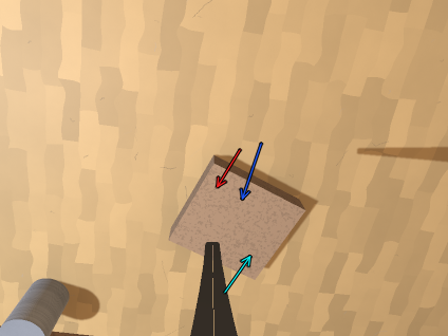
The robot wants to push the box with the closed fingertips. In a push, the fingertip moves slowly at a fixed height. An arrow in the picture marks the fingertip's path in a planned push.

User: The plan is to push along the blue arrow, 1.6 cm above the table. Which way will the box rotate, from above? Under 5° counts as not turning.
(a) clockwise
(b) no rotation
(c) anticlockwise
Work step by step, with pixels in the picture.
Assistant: The push goes from (261, 143) to (242, 198).
In the picture, it goes mostly down.
The center of mass is at (235, 219).
The push's line passes through the center of mass.
Pushing down, through the center of mass, slides it with almost no turn.
Answer: b
